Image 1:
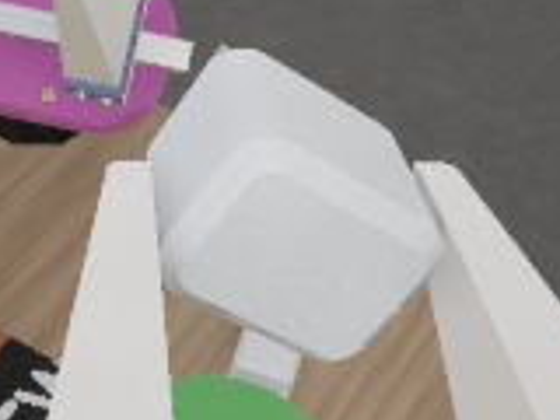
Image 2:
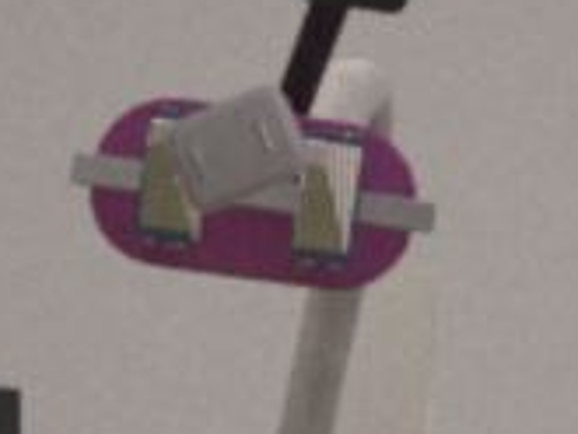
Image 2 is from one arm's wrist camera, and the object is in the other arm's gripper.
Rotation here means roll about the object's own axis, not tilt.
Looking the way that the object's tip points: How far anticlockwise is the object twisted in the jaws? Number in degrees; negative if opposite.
-30.7
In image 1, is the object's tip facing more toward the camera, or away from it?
away
